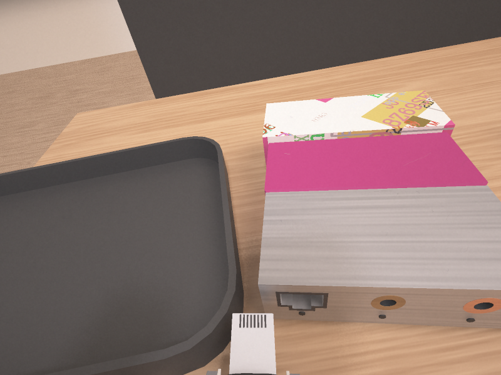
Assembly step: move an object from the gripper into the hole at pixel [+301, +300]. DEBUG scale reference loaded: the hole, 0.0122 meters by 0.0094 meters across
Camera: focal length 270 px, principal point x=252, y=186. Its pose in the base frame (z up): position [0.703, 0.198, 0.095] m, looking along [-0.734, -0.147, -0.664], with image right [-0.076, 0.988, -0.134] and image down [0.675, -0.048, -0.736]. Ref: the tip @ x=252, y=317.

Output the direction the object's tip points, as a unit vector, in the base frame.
[-1.00, -0.07, 0.03]
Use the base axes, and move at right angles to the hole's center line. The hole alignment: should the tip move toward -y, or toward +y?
+y
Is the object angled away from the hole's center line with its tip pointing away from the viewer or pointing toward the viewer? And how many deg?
Toward, 1 degree
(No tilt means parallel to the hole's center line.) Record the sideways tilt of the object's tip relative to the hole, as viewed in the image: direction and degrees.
Left, 5°
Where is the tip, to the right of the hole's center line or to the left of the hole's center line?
Left
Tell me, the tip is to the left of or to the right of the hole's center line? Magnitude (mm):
Left, 14 mm
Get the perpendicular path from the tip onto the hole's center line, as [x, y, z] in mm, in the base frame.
[0.3, 14.3, 3.2]
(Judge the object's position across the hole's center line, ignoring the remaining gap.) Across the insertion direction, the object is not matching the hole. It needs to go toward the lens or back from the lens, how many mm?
Toward the lens, 4 mm.
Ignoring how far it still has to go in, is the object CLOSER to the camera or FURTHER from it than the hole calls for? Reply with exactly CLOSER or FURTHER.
FURTHER
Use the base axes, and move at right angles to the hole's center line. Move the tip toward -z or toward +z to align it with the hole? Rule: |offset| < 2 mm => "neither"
+z
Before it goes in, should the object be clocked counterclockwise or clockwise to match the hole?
counterclockwise
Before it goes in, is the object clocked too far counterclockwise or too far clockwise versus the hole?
clockwise
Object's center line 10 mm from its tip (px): x=252, y=356
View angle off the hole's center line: 65 degrees
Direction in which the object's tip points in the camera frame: [0.00, -0.69, 0.72]
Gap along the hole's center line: 4 mm
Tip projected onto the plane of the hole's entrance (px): x=254, y=303
